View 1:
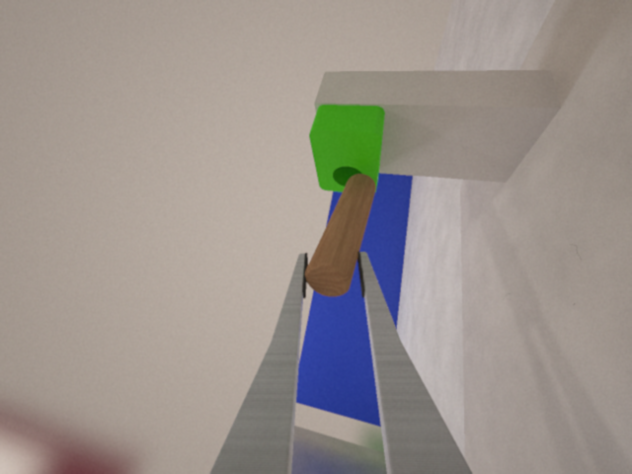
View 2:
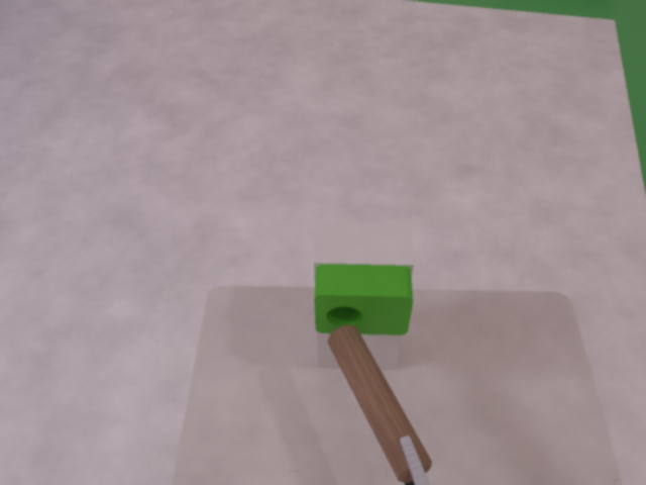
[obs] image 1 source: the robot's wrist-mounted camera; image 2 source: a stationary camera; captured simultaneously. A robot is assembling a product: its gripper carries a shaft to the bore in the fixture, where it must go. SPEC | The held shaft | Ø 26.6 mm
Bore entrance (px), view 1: [348, 177]
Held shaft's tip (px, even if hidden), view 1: [361, 186]
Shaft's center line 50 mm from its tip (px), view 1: [350, 215]
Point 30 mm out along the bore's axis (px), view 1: [342, 204]
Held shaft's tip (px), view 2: [341, 334]
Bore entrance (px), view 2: [344, 316]
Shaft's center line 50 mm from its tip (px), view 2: [369, 385]
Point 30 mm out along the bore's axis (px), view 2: [343, 350]
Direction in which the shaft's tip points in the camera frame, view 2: [-0.40, -0.68, 0.61]
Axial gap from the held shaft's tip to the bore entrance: 7.9 mm
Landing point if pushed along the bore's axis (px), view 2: [341, 325]
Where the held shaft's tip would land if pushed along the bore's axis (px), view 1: [362, 179]
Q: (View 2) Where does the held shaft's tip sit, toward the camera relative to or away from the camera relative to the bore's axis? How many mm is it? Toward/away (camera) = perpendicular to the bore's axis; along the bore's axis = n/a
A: Away, 13.3 mm
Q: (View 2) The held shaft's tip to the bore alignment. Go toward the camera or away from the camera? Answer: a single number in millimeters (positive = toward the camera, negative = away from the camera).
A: 13.3
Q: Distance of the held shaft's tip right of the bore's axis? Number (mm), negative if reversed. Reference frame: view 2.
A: -2.0
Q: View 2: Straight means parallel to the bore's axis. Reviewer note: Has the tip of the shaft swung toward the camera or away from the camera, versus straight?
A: The tip has swung 2° away from the camera.
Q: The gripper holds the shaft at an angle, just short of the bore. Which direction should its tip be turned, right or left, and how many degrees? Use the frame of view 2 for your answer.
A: Right, 26 degrees
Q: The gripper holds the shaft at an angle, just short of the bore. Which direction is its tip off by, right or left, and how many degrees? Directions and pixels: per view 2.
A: Left, 26 degrees
